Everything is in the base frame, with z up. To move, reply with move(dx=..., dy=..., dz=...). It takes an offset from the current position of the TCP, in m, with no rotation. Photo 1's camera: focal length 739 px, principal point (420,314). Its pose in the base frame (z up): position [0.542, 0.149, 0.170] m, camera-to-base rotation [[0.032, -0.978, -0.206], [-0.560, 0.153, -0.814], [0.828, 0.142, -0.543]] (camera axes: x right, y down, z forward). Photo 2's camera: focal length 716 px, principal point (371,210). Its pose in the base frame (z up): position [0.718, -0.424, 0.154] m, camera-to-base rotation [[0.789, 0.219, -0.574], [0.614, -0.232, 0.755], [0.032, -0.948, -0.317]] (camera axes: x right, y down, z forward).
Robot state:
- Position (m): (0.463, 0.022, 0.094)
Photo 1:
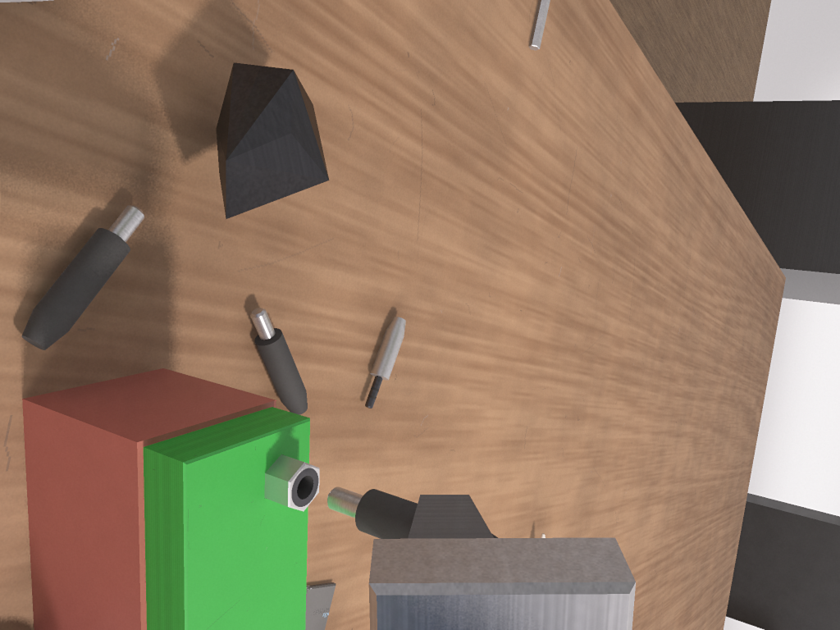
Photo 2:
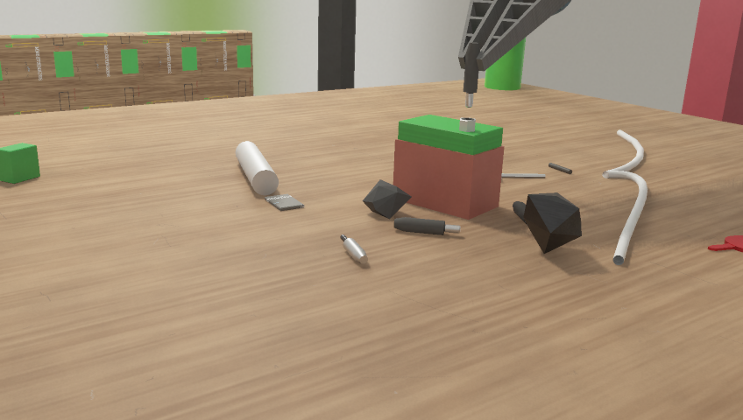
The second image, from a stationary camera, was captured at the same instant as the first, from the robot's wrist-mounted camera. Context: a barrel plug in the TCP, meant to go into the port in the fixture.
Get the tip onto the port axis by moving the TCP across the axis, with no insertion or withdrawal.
move(dx=0.000, dy=0.000, dz=0.000)
